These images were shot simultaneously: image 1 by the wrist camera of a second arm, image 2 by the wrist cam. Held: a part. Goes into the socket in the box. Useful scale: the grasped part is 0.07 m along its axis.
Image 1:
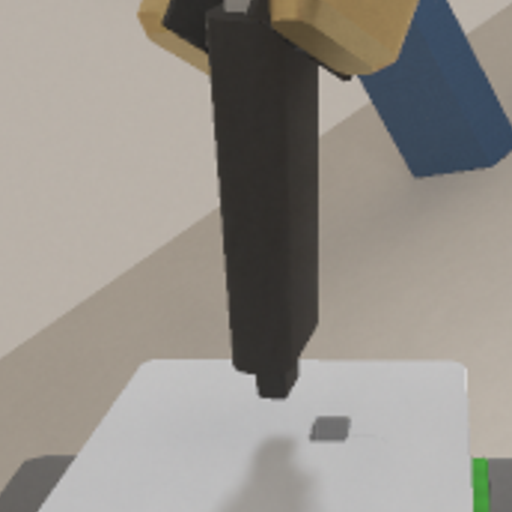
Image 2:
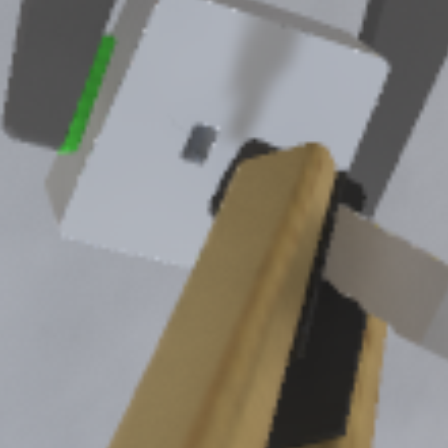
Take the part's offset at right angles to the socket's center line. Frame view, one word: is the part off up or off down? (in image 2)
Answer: down
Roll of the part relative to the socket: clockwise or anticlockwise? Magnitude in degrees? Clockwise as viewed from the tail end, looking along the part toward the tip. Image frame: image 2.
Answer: Hard to tell from this view: somewhere between 33° clockwise and 5° clockwise. A closer look or another angle would help.
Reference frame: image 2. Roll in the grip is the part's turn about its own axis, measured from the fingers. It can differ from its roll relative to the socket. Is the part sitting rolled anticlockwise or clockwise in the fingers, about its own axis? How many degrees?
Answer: Hard to tell from this view: probably between 8° anticlockwise and 36° anticlockwise. A closer look or another angle would help.
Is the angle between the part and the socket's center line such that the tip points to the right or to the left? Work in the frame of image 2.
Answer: Left
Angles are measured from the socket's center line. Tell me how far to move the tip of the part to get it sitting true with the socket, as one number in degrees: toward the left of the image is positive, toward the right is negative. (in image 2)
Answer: -2°
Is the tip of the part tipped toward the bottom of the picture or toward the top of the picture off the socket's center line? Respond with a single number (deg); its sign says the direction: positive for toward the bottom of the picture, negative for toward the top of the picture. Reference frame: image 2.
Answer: 8
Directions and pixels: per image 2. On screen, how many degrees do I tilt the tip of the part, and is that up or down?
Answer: 8°, up
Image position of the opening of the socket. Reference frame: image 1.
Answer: [330, 428]
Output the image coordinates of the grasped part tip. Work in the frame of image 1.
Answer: [278, 386]
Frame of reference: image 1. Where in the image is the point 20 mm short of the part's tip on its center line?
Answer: [271, 182]
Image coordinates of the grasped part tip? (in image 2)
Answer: [233, 175]
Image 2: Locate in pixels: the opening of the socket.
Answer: [199, 143]
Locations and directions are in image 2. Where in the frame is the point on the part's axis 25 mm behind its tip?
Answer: [293, 214]
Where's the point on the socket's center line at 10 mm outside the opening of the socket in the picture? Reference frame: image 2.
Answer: [217, 168]
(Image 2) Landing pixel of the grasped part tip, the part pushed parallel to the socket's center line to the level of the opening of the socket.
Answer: [228, 168]
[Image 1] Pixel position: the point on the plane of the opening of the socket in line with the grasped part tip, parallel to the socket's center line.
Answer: [279, 418]
